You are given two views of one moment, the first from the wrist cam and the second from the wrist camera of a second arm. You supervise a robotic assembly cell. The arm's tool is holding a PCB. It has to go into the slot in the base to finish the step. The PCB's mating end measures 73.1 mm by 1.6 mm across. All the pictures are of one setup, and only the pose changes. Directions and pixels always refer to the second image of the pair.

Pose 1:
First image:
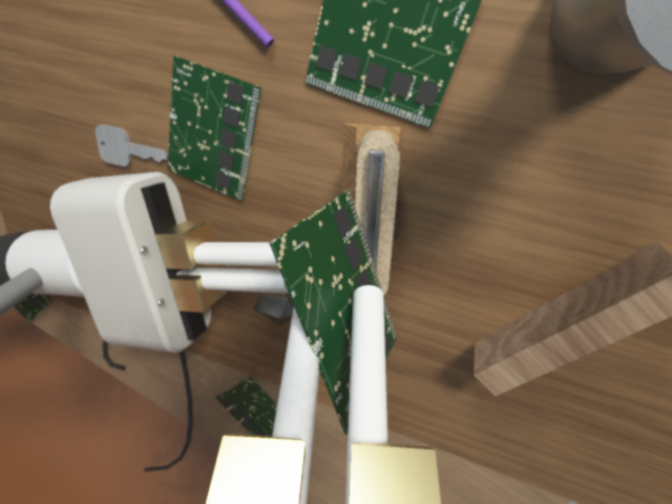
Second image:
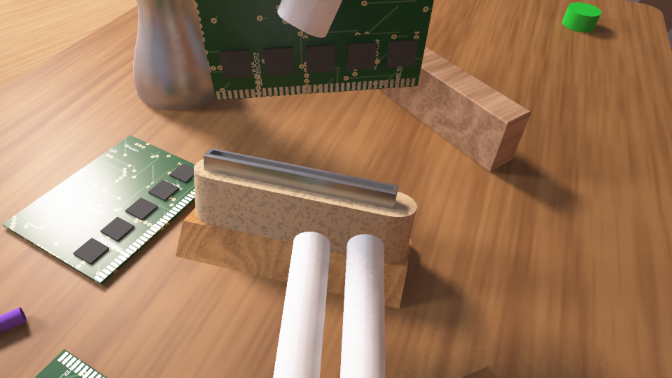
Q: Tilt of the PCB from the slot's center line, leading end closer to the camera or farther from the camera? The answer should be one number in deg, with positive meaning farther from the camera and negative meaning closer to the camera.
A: 21
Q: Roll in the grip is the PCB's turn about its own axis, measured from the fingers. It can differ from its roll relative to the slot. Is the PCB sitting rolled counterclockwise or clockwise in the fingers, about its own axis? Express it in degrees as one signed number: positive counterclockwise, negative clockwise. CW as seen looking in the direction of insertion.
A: 22
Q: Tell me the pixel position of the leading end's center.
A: (318, 92)

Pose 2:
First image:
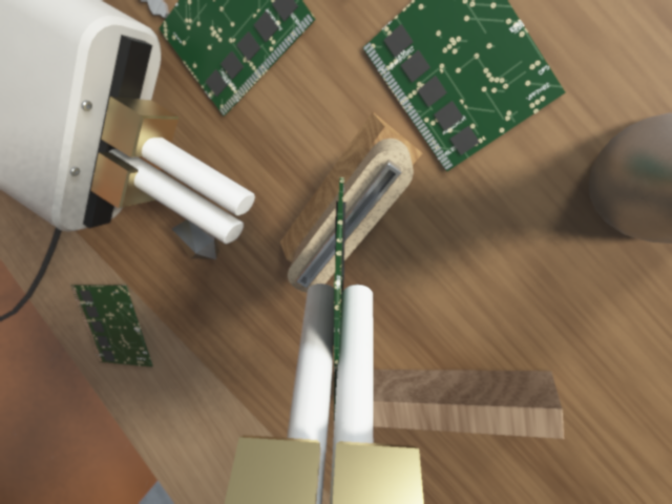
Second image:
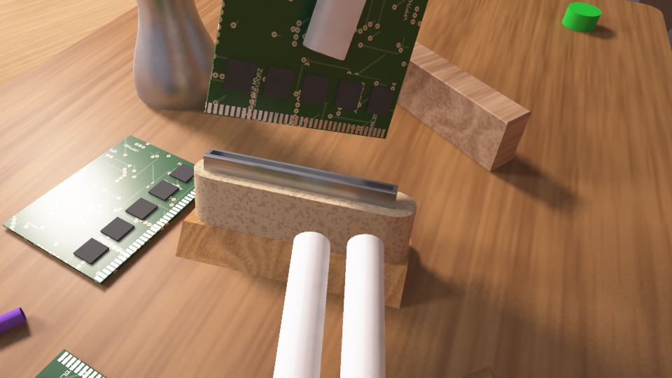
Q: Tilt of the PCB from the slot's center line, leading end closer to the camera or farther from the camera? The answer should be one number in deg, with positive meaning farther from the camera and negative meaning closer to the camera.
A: -7
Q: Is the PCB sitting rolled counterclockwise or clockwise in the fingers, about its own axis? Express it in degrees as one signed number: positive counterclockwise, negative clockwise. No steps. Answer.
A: 0
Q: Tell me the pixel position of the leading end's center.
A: (302, 126)
